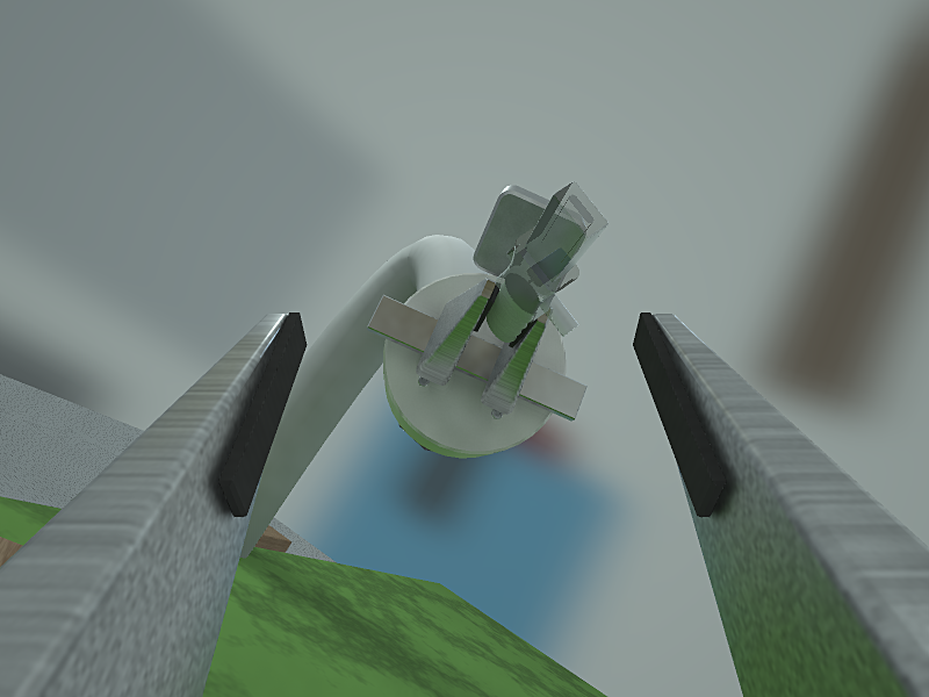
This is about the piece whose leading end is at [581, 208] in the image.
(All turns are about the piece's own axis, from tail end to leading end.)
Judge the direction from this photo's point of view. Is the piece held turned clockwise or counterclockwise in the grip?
clockwise
